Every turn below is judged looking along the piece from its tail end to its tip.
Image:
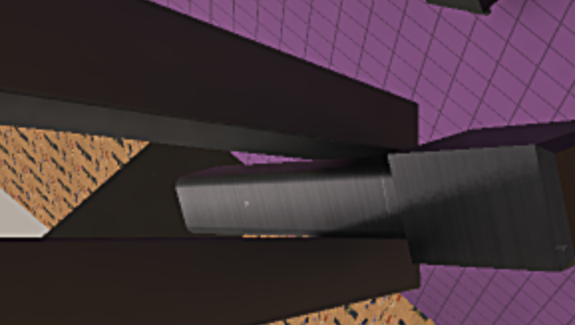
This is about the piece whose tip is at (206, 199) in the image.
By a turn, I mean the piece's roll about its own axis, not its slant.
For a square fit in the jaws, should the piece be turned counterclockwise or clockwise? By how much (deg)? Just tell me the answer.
Clockwise, 16°
